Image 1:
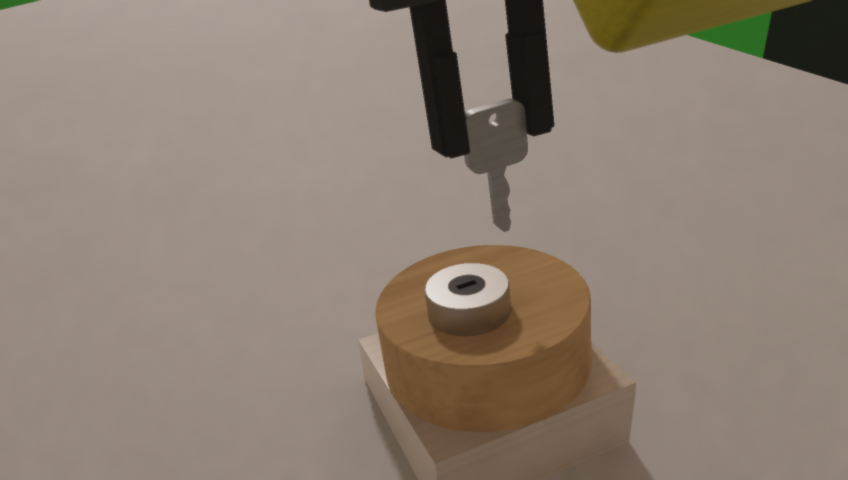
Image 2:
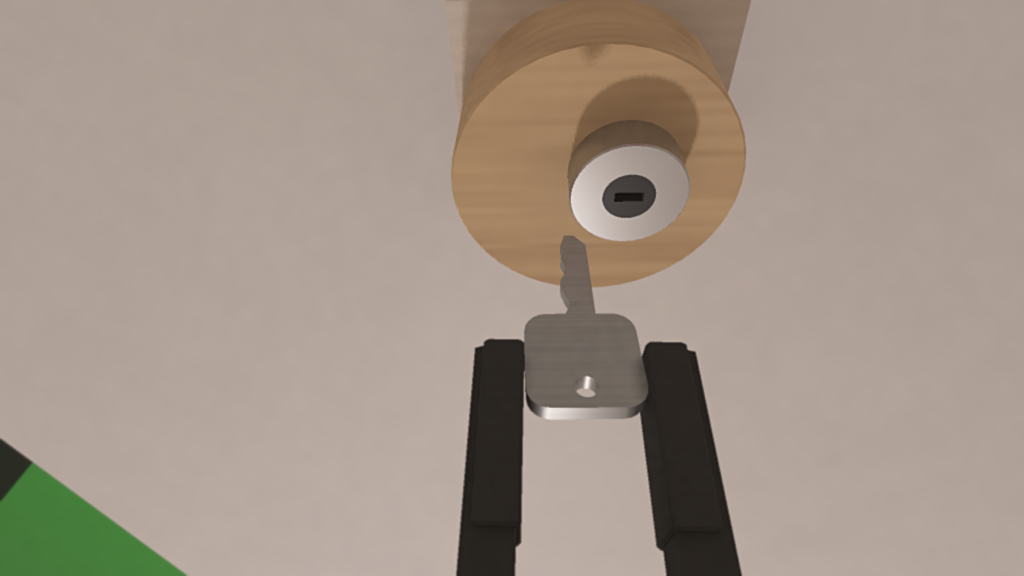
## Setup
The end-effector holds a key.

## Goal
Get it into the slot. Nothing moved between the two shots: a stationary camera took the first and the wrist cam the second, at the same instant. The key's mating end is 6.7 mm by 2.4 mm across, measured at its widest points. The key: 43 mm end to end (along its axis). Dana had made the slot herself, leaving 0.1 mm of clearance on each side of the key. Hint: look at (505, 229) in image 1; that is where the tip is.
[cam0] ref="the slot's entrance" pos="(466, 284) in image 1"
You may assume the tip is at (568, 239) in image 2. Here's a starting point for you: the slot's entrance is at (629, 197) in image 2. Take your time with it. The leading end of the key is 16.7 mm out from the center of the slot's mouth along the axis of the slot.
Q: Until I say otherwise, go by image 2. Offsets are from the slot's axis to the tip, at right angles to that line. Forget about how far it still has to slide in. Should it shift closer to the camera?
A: No
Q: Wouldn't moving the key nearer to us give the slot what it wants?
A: No
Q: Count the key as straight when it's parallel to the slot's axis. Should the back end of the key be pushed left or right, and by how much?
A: Left, 2°
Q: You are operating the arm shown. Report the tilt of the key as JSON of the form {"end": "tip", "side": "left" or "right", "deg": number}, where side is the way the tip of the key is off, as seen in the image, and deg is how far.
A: {"end": "tip", "side": "left", "deg": 2}
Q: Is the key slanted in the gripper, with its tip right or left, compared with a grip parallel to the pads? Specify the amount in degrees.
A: 2 degrees left
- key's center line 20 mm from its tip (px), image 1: (498, 174)
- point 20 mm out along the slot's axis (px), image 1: (461, 232)
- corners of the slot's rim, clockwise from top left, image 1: (455, 286), (474, 279), (477, 283), (459, 289)
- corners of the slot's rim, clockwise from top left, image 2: (614, 192), (644, 192), (643, 201), (613, 201)
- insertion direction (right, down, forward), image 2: [0.03, -0.72, 0.70]
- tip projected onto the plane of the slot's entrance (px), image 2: (565, 193)
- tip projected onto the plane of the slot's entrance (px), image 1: (508, 273)
